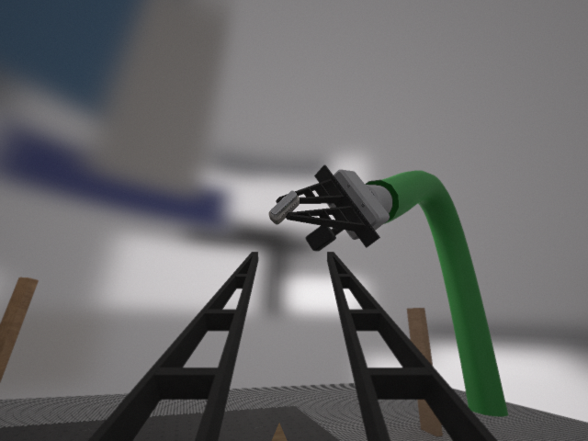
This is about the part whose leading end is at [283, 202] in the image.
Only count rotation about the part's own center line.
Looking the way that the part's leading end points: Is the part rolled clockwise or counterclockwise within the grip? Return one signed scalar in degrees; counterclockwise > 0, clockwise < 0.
-16
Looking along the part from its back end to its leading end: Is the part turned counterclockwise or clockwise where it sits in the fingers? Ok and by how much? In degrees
Clockwise, 16°
